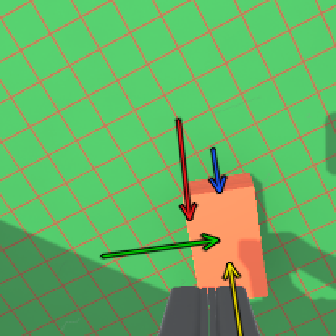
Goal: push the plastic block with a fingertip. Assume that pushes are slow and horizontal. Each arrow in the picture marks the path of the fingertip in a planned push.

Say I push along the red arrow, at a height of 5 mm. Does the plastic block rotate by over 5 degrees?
Yes
